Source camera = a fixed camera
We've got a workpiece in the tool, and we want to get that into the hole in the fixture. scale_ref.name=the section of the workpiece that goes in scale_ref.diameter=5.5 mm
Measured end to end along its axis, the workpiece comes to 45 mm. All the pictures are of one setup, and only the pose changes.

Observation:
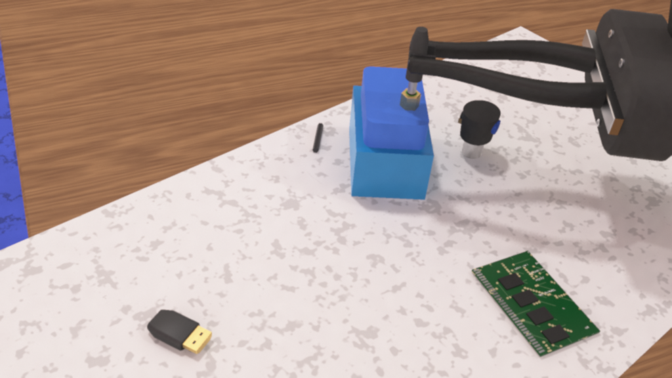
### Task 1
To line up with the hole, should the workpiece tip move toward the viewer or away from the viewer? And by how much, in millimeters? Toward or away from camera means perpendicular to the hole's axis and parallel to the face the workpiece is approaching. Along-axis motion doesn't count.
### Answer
0 mm

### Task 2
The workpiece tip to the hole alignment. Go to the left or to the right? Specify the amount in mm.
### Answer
0 mm

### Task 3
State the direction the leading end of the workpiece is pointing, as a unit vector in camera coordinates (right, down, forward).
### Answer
[-0.07, 0.75, 0.66]

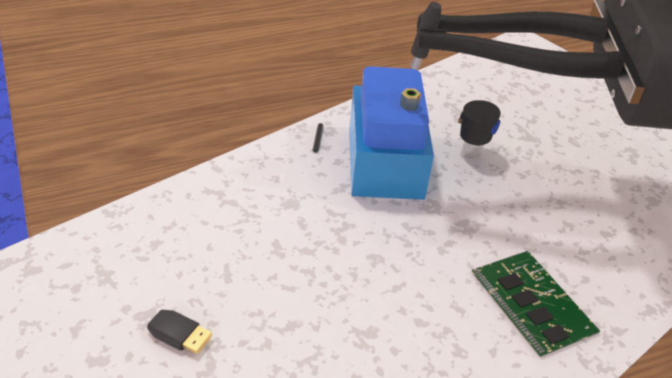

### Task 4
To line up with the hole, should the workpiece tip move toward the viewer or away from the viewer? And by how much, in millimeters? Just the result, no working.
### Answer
1 mm away

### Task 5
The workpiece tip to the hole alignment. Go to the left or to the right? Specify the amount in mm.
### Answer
1 mm right

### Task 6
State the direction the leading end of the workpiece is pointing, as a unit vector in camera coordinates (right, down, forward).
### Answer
[-0.20, 0.67, 0.71]

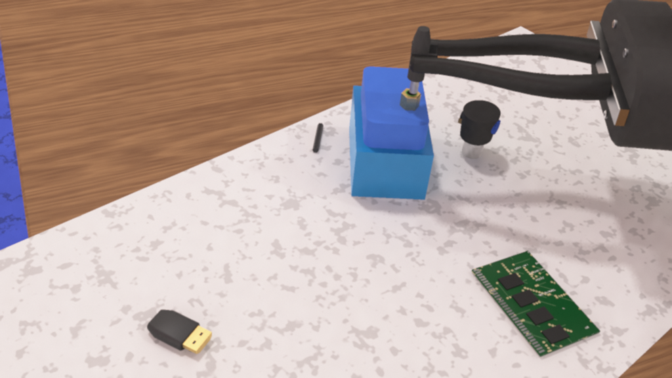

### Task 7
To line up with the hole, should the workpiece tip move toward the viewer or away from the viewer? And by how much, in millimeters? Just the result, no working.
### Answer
0 mm

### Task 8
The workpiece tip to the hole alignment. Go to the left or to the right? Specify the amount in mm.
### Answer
1 mm left

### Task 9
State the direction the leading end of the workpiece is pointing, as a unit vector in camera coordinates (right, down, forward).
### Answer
[-0.07, 0.75, 0.66]

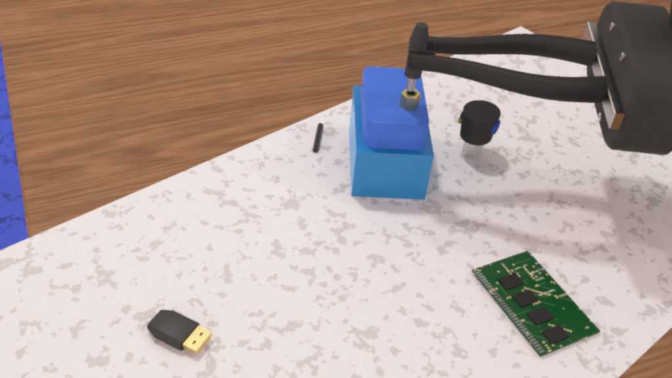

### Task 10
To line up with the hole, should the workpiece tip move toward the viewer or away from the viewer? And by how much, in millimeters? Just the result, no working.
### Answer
1 mm away

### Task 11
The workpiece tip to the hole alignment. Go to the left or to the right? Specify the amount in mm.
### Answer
1 mm right

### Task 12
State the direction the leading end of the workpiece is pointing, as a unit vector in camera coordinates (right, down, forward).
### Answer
[-0.10, 0.76, 0.64]
